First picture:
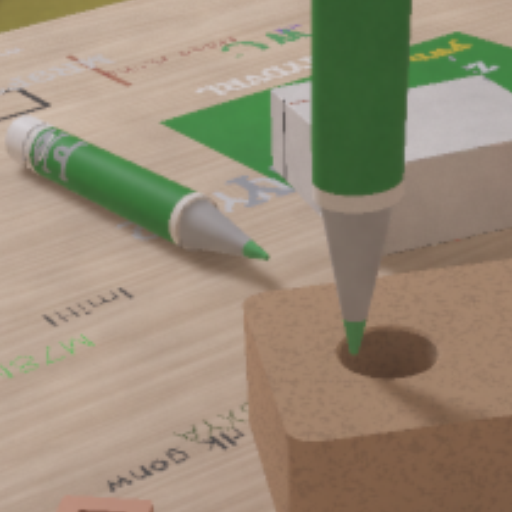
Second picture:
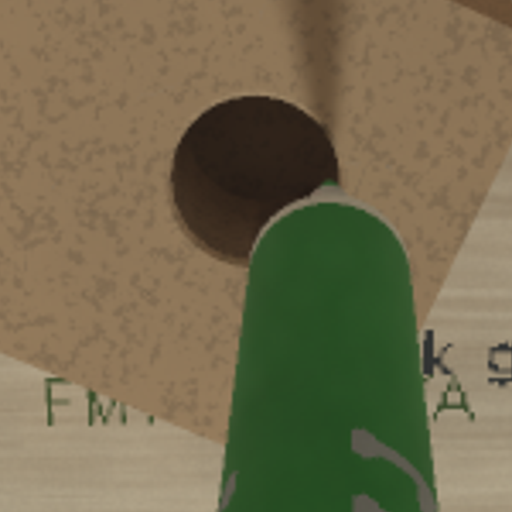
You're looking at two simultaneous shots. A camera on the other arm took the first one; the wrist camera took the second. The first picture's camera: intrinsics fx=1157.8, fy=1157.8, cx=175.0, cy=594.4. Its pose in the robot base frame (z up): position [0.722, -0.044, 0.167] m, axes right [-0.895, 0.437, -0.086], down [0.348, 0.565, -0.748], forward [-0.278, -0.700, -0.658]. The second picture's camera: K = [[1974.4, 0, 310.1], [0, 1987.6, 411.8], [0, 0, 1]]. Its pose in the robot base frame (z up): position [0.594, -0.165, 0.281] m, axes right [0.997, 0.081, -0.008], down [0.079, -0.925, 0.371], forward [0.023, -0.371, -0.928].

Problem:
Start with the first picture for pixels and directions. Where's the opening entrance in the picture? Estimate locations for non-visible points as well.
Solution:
(388, 351)
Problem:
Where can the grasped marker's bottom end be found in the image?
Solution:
(354, 353)
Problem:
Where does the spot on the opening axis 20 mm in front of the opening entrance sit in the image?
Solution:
(391, 266)
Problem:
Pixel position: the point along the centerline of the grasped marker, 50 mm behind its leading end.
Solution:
(358, 116)
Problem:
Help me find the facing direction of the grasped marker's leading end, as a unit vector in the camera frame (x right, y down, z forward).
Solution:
[0.08, 0.75, 0.66]
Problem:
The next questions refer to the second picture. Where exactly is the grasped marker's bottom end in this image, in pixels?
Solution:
(329, 187)
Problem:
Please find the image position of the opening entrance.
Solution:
(255, 181)
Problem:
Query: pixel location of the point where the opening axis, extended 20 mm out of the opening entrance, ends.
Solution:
(249, 225)
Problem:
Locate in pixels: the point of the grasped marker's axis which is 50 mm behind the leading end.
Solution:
(329, 317)
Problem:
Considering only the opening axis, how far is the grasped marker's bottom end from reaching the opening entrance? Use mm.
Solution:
3.0 mm
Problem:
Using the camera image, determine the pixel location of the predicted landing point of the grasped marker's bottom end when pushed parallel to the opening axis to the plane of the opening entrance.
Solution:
(329, 180)
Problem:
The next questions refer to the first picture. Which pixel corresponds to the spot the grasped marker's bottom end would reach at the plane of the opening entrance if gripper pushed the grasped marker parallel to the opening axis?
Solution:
(353, 365)
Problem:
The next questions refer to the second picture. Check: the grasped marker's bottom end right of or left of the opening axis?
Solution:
Right
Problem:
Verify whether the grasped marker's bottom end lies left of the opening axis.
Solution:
No
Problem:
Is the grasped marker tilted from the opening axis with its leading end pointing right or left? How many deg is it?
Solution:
0 degrees
